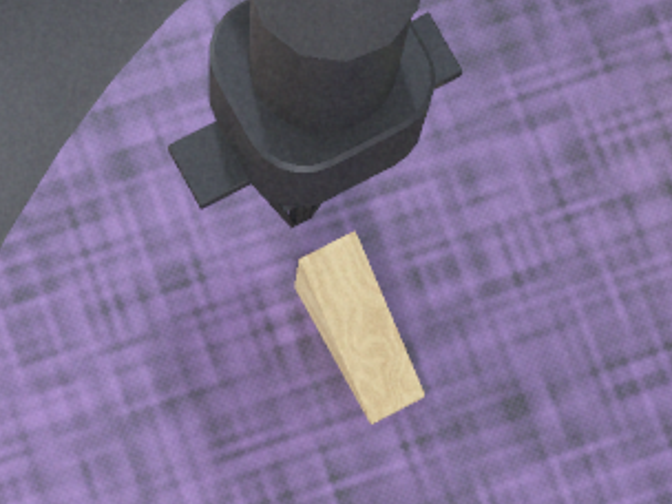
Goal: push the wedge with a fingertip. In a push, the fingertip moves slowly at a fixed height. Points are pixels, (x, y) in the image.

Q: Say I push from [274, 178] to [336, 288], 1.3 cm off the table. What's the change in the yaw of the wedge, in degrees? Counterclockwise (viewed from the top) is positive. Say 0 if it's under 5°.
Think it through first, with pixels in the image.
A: In the image, it goes mostly down.
The center of mass is at [350, 313].
The push's line passes through the center of mass.
Pushing down, through the center of mass, slides it with almost no turn.
Answer: 0
